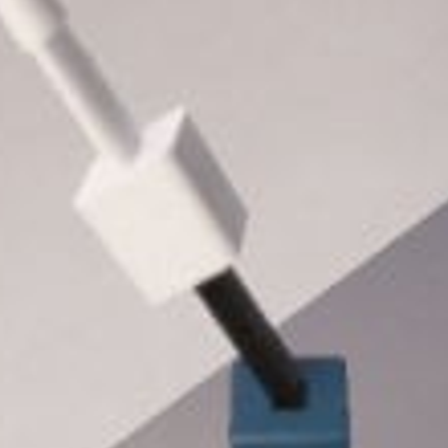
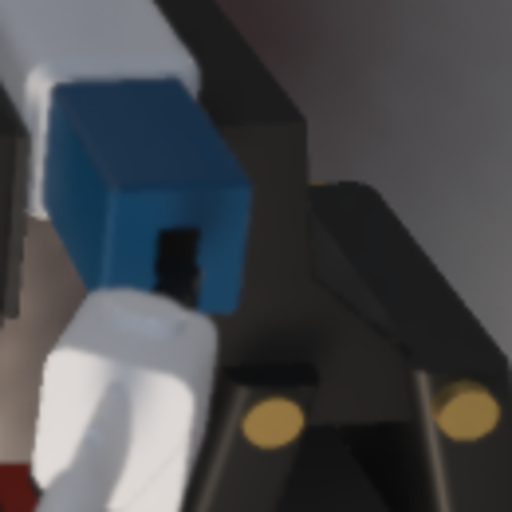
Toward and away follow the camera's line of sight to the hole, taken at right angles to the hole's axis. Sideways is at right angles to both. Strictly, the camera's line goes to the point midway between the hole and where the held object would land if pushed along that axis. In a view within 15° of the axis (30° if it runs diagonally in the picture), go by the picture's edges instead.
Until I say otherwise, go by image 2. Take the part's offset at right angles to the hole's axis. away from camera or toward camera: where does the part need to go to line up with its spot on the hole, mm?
toward camera, 1 mm
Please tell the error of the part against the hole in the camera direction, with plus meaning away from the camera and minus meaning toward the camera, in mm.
+1 mm
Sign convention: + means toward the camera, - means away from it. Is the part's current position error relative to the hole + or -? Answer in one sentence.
The error is -.
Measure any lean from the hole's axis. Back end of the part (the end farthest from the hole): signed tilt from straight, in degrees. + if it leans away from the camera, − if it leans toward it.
-23°
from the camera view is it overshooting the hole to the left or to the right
to the left
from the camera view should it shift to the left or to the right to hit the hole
to the right
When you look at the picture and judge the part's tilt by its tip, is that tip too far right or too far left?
The tip is too far right.
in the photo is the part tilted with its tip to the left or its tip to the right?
right
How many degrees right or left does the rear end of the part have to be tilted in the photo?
21° right.
